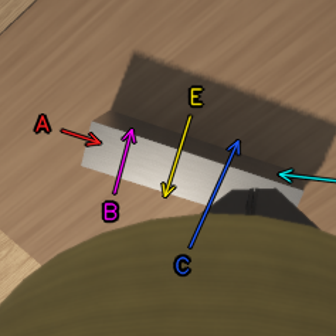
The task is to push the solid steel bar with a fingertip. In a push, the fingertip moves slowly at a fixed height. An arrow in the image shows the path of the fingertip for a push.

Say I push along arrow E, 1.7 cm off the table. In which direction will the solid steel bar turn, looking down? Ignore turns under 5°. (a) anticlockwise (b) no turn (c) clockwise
a
